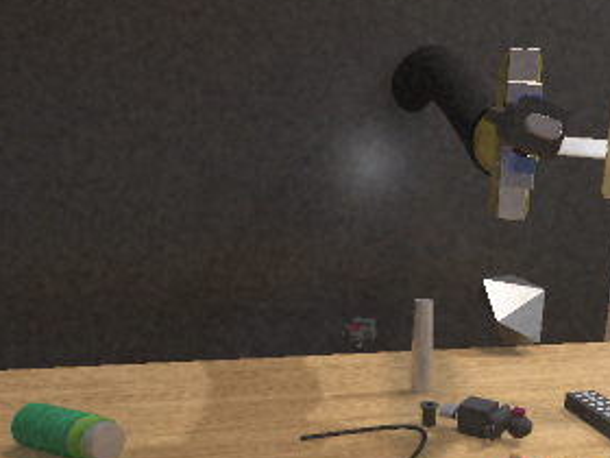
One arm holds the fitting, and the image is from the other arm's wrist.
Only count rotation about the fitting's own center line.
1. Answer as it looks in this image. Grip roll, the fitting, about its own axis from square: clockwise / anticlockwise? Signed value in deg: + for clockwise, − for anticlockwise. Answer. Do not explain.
16

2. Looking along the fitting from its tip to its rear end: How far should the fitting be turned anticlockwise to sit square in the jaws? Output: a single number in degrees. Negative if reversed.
16
